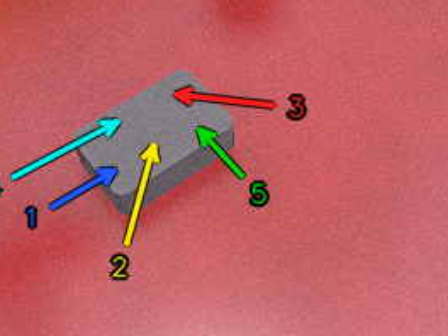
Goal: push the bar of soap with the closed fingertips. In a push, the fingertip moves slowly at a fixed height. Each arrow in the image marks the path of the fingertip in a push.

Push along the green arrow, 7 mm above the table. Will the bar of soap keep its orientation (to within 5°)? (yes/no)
no
